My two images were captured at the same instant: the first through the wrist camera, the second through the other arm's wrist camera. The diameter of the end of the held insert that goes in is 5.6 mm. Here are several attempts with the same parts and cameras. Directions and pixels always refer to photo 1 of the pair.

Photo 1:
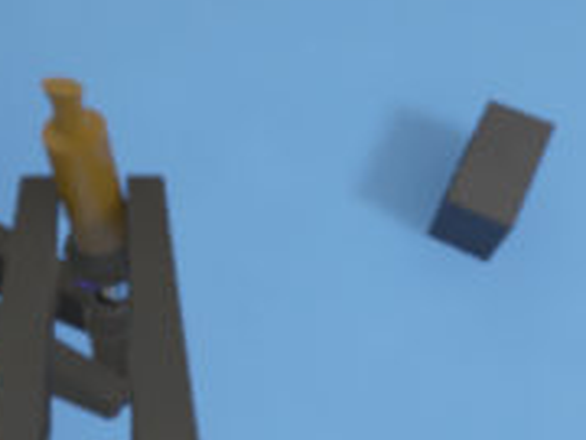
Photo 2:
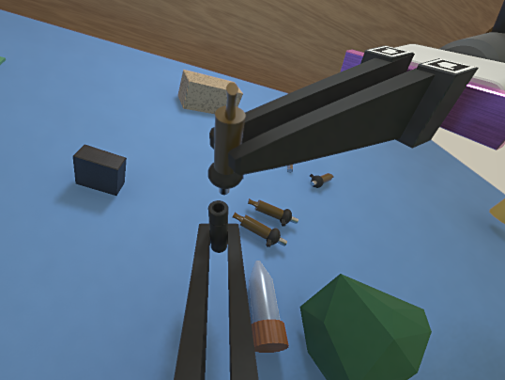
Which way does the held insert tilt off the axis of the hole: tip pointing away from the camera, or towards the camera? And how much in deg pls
towards, 0.6°
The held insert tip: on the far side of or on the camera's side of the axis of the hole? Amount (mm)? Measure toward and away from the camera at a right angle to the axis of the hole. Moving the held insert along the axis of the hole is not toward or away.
camera's side, 4.8 mm
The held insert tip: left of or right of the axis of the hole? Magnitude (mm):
right, 2.0 mm

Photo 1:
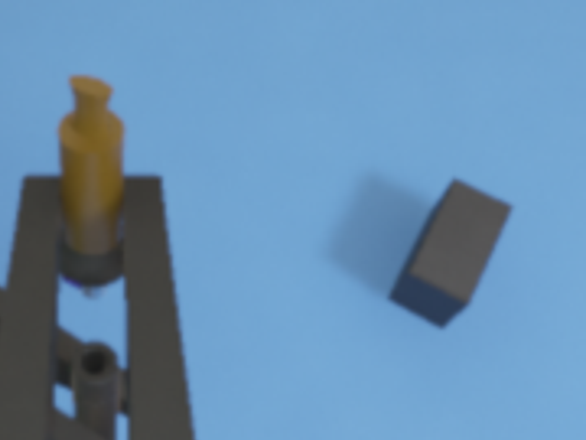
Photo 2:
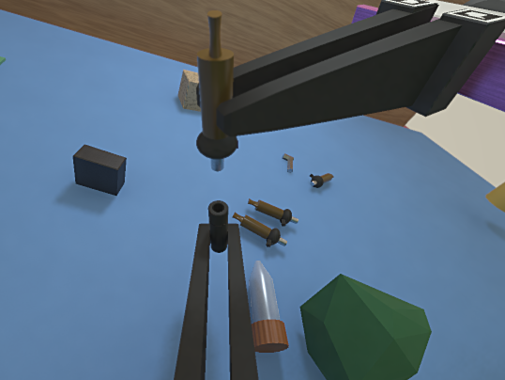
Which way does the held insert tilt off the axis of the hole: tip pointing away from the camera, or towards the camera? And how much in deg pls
0.0°
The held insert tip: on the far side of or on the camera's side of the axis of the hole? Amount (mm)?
0.0 mm
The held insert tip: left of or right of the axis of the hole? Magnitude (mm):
0.0 mm

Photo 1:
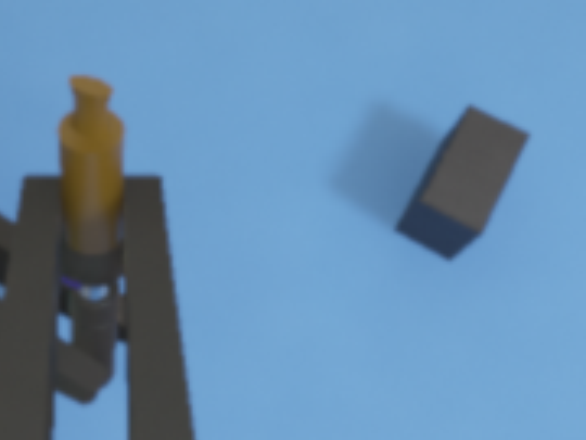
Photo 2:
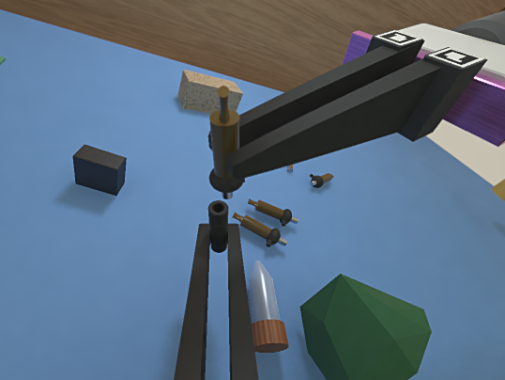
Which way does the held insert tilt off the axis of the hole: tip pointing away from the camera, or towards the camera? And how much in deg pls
towards, 3.2°
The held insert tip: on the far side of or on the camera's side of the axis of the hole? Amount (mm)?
camera's side, 5.1 mm
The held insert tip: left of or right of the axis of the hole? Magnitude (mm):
left, 0.1 mm
